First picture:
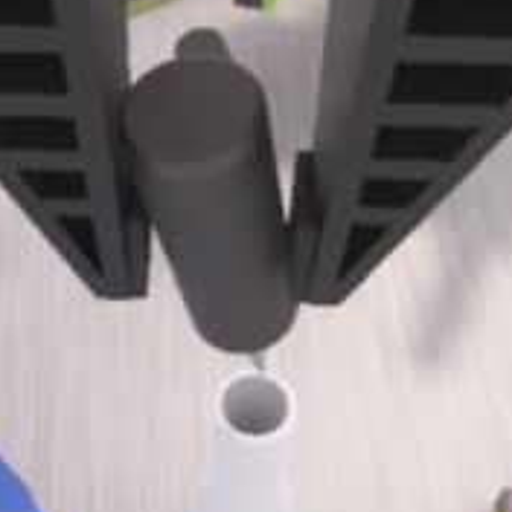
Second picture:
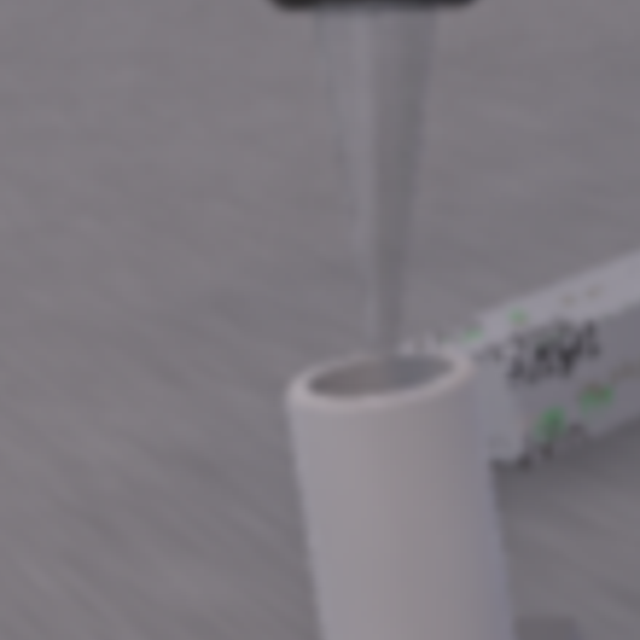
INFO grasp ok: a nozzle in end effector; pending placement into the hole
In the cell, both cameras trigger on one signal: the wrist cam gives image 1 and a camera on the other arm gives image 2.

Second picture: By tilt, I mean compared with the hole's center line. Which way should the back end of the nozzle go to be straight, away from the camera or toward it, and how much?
Toward the camera, 11 degrees.

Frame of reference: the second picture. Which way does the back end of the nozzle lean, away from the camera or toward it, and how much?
Away from the camera, 11 degrees.

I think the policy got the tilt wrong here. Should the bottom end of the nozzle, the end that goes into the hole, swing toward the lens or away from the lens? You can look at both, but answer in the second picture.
away

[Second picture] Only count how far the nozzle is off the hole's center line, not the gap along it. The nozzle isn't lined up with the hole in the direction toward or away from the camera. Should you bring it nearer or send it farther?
Farther

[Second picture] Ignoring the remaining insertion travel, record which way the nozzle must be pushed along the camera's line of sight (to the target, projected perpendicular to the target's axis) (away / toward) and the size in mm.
Away, 4.7 mm

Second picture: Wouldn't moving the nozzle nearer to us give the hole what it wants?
No

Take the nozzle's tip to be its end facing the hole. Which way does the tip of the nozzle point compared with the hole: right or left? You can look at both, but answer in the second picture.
Left

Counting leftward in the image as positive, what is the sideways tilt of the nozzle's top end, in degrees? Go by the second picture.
-7°
